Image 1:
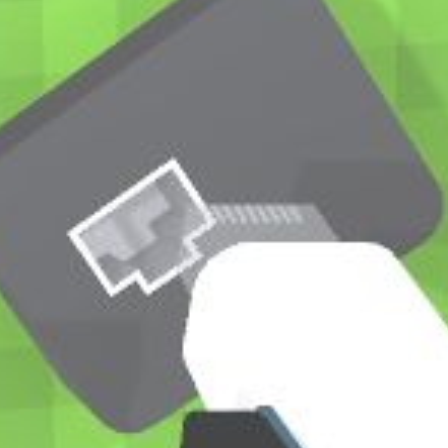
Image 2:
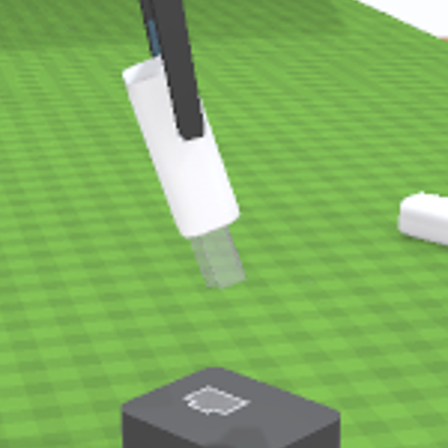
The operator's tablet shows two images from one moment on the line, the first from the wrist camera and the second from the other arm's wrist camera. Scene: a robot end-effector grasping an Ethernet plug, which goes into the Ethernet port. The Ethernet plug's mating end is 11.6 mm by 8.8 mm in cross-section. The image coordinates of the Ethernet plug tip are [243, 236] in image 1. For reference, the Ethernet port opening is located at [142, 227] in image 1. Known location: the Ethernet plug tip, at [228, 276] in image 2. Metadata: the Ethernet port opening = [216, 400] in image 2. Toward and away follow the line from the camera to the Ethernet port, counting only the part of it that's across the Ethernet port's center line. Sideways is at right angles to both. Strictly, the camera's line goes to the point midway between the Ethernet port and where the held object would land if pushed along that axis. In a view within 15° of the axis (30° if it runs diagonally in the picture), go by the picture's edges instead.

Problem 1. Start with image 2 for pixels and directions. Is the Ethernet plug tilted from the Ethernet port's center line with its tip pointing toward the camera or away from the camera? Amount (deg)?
Away, 4°
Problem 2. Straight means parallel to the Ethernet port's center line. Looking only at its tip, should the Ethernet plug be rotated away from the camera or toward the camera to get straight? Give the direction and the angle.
Toward the camera, 4°
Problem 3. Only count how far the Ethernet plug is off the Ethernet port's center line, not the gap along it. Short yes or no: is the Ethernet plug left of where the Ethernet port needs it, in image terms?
No
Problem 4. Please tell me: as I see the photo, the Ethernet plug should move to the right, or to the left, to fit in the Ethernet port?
To the left
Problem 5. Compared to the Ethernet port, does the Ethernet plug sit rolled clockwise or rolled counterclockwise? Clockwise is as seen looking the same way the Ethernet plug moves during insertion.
Clockwise
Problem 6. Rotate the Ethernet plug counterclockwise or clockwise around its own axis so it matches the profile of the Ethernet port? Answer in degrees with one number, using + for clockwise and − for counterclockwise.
-36
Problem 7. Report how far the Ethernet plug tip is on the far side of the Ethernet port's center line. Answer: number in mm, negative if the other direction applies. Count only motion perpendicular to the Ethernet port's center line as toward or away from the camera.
-1
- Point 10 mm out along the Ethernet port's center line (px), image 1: [166, 238]
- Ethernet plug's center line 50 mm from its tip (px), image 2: [157, 79]
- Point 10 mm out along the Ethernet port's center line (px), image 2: [215, 362]
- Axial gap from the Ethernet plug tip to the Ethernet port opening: 32 mm
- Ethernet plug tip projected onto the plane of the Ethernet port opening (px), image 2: [229, 401]
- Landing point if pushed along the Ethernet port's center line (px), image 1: [155, 201]
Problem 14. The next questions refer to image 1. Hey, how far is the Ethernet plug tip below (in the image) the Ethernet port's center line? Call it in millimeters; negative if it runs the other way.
-3
